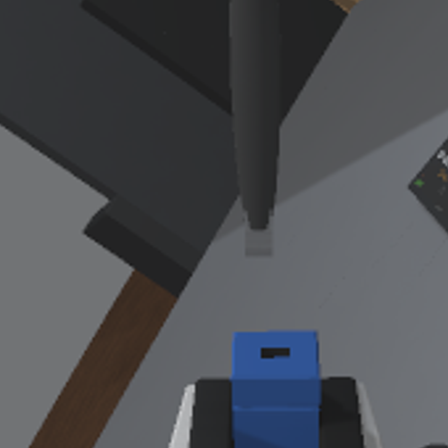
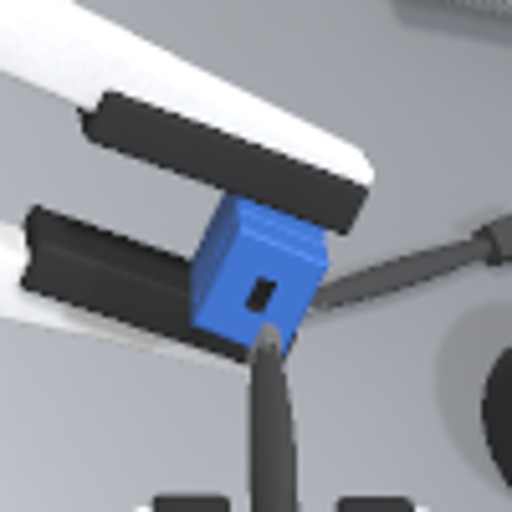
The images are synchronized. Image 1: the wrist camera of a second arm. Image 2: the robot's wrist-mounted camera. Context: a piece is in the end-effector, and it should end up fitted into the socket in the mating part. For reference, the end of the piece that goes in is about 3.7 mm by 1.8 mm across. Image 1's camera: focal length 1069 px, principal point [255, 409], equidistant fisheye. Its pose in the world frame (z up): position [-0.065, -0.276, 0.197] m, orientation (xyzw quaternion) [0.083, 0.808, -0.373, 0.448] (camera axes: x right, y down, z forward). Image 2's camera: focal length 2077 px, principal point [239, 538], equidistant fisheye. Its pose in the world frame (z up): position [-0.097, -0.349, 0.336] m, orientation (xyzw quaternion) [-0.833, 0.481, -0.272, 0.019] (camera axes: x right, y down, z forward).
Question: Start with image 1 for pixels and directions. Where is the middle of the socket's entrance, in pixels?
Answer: [275, 352]

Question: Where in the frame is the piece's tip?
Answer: [259, 253]

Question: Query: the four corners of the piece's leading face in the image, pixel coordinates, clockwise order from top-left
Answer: [245, 249], [272, 249], [272, 257], [245, 257]

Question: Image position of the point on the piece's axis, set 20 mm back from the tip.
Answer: [256, 122]

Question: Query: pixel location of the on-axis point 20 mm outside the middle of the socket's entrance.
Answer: [274, 239]

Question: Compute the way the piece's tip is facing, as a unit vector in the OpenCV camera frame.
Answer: [0.02, 0.74, 0.68]

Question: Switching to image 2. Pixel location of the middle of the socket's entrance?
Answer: [260, 295]

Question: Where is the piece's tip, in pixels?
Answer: [264, 339]

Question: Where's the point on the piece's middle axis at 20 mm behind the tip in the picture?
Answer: [269, 420]

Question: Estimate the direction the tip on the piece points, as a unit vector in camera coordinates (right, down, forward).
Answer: [-0.01, -0.47, 0.88]

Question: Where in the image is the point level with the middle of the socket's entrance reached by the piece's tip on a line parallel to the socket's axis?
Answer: [259, 276]

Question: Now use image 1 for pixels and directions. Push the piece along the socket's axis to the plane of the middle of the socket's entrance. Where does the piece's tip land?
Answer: [261, 357]

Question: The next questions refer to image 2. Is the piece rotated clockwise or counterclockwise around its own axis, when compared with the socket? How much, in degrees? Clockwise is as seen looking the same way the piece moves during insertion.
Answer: Unclear from this view: probably between 30.0° clockwise and 4.0° counterclockwise. I'd look again from closer, or from another side.

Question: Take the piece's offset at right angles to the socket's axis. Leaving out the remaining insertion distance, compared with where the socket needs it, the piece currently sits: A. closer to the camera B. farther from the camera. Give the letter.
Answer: A

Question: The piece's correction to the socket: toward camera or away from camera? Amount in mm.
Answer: Away from camera, 2.3 mm.
